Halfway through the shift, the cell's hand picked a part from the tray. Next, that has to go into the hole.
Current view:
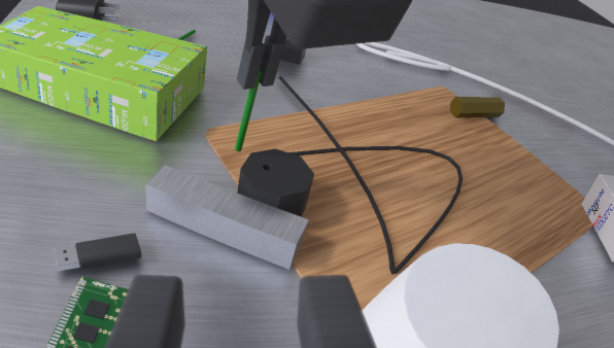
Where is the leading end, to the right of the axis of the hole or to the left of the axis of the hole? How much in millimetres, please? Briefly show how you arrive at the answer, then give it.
Leading end at [237, 149], hole at [267, 167]
Gap along the axis ≈ 0.4 mm
Pushed straight in, it lands at [237, 150]
Its miss has a component of 31.8 px to the left
Scale that way ≈ 1.72 px/mm
Offset = 31.8 / 1.72 = 18.5 mm
Answer: 18.5 mm left
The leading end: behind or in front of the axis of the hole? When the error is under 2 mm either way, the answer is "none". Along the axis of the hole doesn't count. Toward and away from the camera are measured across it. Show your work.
Leading end at [237, 149], hole at [267, 167]
Gap along the axis ≈ 0.4 mm
Pushed straight in, it lands at [237, 150]
Its miss has a component of 12.1 px away from the viewer
Scale that way ≈ 1.05 px/mm
Offset = 12.1 / 1.05 = 11.5 mm
Answer: Behind
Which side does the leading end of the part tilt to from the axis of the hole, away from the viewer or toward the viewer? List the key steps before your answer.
If it were straight, the part would be seen about 53° from end-on
It's seen about 46° from end-on
Its upper end leans 53 - 46 = 7° toward the viewer, so its leading end points away from the viewer
Answer: Away
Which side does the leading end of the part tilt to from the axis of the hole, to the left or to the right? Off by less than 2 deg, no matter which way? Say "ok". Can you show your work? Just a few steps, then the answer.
Leading end at [237, 149]
30 mm back along its center line: [247, 111]
If it were straight, that would be at [243, 106]
The difference has a component of 4.8 px to the right
At about 1.81 px/mm, that's 4.8 / 1.81 = 2.7 mm
Its upper end leans asin(2.7 / 30) = 5° that way, so its leading end points to the left
Answer: Left
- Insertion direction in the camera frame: [-0.11, 0.84, 0.53]
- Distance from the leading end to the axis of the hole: 21.7 mm
